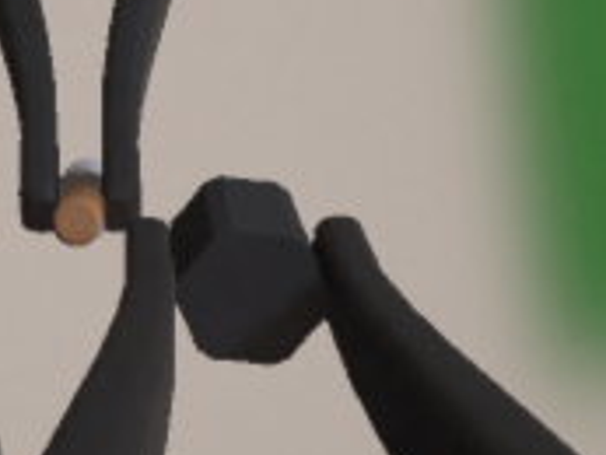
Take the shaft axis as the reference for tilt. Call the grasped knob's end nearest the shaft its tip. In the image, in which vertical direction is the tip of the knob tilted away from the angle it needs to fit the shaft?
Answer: Up
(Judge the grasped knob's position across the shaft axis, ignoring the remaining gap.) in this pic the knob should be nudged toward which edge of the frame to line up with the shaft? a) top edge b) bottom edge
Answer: a
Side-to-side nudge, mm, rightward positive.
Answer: -23.8 mm
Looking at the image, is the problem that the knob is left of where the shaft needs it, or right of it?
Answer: It's right of it.
